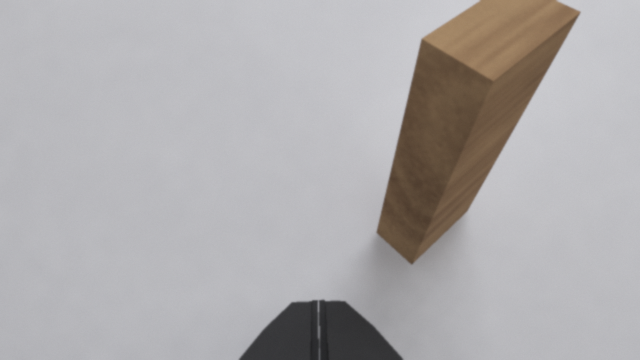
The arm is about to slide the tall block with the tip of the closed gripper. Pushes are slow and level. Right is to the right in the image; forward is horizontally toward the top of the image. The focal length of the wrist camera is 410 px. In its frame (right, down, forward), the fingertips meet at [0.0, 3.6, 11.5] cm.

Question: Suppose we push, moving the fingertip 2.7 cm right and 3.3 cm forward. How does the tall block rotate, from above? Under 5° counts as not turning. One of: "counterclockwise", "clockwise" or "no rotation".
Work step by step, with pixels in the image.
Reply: The push goes from [318, 308] to [401, 206].
In the image, it goes mostly up.
The center of mass is at [451, 151]. Projected to the push's height, it's at [427, 209].
The push's line passes left of the center of mass.
Pushing up, left of the center of mass, turns it clockwise.
Answer: clockwise
